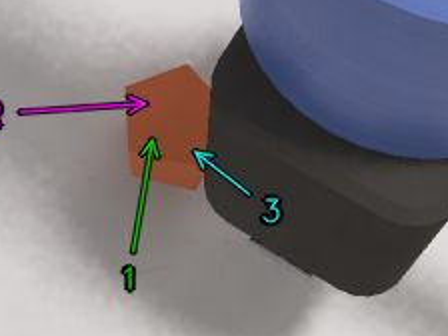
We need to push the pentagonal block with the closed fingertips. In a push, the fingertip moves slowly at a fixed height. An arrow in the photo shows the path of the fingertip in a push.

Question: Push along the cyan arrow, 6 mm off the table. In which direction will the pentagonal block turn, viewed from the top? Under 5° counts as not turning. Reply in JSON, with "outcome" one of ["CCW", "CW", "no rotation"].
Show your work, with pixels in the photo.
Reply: The push goes from [249, 194] to [195, 152].
In the photo, it goes mostly left.
The center of mass is at [173, 128]. Projected to the push's height, it's at [173, 135].
The push's line passes through the center of mass.
Pushing left, through the center of mass, slides it with almost no turn.
Answer: {"outcome": "no rotation"}
